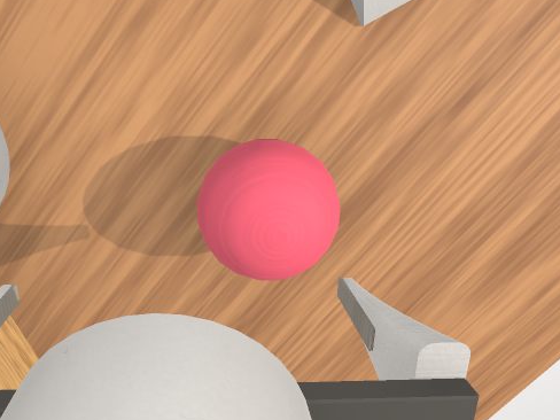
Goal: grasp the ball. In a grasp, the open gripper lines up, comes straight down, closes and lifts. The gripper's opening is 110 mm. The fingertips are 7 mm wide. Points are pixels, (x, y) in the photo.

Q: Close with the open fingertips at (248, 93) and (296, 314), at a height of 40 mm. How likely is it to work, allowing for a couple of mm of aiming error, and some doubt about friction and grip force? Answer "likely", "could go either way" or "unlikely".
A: likely
